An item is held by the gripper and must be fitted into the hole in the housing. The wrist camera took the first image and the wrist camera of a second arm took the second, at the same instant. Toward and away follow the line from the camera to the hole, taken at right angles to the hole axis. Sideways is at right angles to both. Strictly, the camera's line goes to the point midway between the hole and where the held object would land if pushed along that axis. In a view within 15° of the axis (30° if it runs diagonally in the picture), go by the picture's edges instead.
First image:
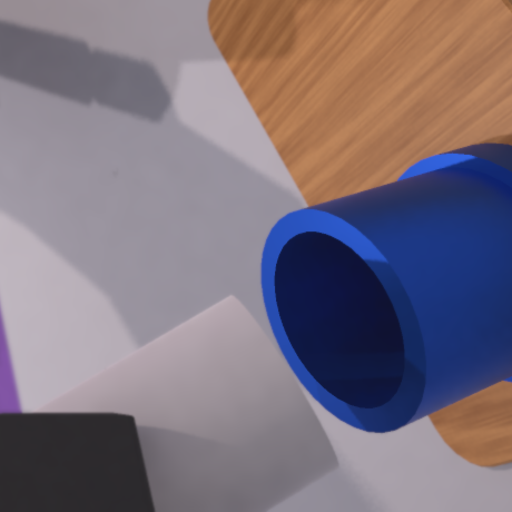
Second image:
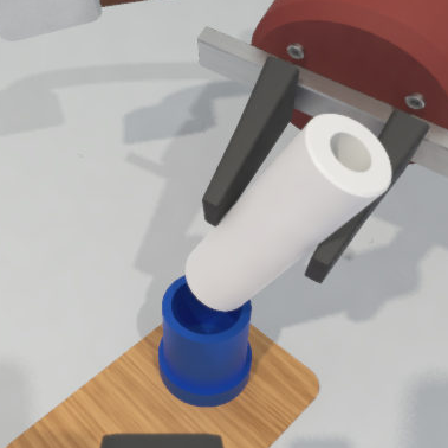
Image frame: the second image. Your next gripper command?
Tilt the item's rear end 23.9° to the left and 13.2° away from the viewer, pivoting on its leading end. Move the item 3 mm to the left and 3 mm toward the viewer. Then guide it straight in.
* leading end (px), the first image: (280, 378)
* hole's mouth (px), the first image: (333, 318)
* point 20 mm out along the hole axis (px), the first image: (203, 366)
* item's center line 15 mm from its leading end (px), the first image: (173, 441)
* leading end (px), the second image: (218, 276)
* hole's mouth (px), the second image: (206, 305)
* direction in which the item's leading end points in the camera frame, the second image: [-0.36, 0.51, 0.78]
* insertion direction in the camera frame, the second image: [0.03, 0.75, 0.66]
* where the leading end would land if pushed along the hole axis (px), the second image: (217, 298)
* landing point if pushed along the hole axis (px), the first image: (347, 351)
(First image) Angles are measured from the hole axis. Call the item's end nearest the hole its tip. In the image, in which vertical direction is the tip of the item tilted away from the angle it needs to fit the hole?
Up
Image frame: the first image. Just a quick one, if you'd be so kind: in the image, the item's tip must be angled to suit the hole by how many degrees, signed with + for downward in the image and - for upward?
+8.7°
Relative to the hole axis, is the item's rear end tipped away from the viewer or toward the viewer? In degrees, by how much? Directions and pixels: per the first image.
away, 25.8°
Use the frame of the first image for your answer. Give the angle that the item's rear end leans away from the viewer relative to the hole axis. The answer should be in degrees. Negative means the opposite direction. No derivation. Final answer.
25.8
